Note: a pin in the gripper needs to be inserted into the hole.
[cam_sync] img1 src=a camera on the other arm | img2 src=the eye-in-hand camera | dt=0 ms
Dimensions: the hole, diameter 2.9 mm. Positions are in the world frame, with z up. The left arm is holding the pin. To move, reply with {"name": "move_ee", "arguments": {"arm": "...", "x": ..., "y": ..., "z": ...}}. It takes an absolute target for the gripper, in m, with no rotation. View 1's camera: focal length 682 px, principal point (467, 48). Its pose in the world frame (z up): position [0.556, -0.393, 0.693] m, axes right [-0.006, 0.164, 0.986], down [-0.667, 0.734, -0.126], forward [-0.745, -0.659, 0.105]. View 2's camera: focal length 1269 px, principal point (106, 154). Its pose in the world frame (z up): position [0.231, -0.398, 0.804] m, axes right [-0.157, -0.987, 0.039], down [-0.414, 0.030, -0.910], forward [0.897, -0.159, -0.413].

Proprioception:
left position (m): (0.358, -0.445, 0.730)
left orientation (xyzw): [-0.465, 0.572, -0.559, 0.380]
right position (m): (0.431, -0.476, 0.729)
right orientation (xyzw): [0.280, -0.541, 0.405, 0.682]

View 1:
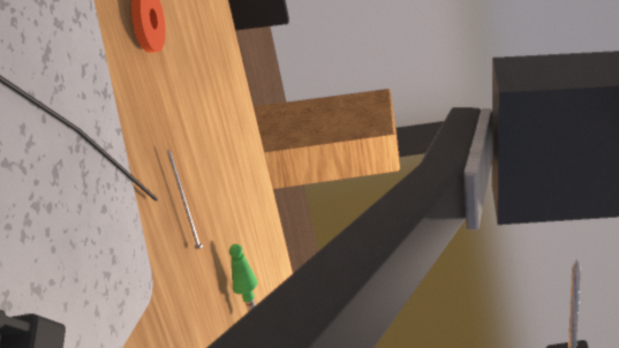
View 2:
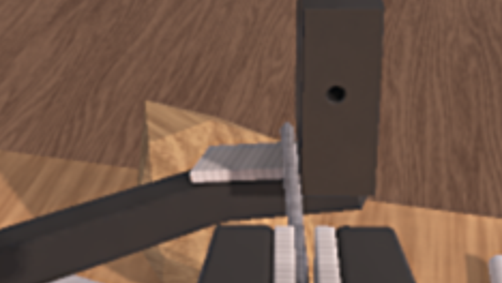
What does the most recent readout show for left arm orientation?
[-0.465, 0.572, -0.559, 0.380]

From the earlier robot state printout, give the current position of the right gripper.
(0.431, -0.476, 0.729)

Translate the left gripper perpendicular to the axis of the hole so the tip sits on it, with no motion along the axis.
{"name": "move_ee", "arguments": {"arm": "left", "x": 0.356, "y": -0.453, "z": 0.731}}

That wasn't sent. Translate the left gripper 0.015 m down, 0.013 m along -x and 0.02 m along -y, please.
{"name": "move_ee", "arguments": {"arm": "left", "x": 0.345, "y": -0.465, "z": 0.715}}
